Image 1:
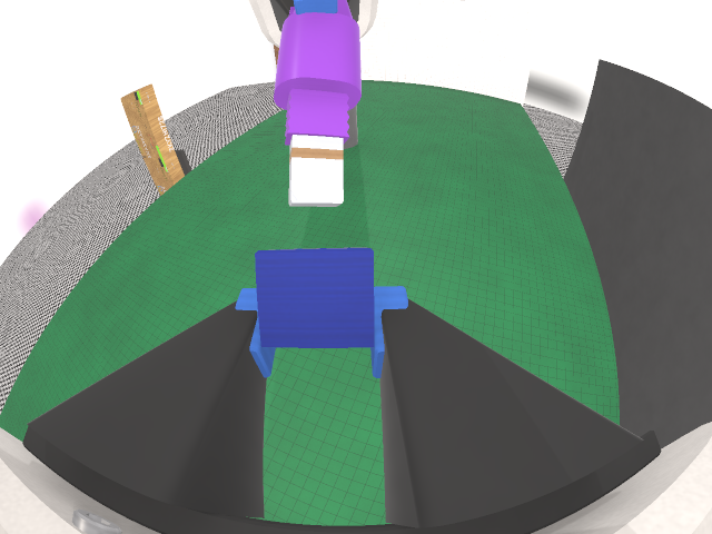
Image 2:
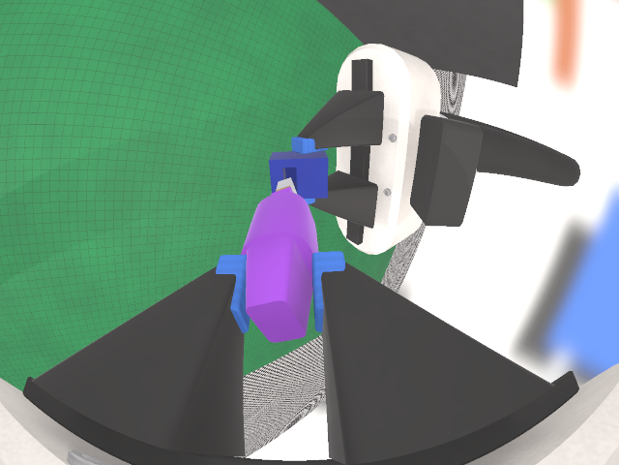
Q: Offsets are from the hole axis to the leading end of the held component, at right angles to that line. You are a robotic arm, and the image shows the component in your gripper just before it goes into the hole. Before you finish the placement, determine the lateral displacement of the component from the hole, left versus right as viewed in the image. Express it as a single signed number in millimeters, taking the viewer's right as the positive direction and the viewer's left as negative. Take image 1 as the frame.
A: -1.5 mm
